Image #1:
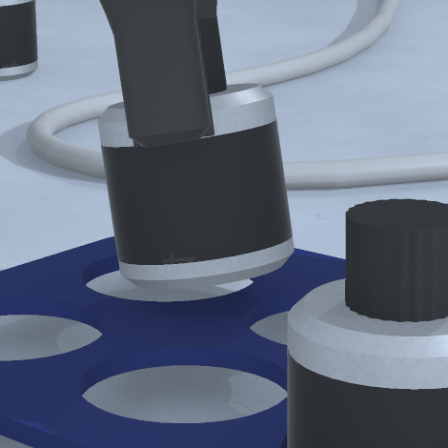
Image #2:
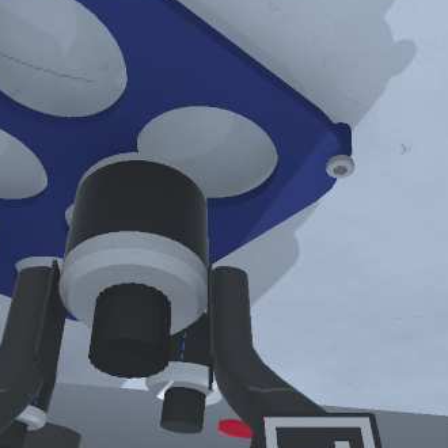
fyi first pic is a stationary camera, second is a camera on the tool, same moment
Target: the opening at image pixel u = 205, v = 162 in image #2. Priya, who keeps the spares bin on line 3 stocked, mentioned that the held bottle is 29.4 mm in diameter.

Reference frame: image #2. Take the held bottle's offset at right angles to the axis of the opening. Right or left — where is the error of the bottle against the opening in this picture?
Left
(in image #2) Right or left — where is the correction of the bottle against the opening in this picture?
Right
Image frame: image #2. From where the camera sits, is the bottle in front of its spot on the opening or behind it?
behind
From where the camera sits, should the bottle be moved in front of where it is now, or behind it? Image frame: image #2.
in front
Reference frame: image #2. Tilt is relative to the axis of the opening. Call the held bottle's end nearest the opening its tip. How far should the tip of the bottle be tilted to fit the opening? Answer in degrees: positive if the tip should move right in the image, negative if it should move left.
+5°
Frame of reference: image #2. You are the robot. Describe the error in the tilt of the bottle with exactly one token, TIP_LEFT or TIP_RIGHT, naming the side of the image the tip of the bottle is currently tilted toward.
TIP_LEFT
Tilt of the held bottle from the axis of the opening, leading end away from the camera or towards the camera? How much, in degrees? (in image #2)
9° away
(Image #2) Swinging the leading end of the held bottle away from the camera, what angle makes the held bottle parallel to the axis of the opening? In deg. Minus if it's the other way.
-9
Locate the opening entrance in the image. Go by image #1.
(168, 273)
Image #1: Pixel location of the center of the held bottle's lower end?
(208, 272)
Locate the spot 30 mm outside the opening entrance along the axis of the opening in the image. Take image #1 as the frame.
(165, 109)
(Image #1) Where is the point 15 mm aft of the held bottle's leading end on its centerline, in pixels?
(195, 185)
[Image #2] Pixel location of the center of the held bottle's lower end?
(142, 198)
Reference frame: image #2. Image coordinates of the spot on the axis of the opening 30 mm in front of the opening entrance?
(189, 280)
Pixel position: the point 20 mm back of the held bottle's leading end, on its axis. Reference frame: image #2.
(137, 265)
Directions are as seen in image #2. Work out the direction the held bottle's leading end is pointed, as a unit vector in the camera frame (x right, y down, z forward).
[0.00, -0.79, 0.61]
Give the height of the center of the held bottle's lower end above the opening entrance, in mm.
4.8
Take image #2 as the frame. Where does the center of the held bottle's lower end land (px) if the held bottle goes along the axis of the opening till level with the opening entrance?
(146, 182)
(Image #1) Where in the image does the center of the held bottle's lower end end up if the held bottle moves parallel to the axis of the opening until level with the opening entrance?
(208, 299)
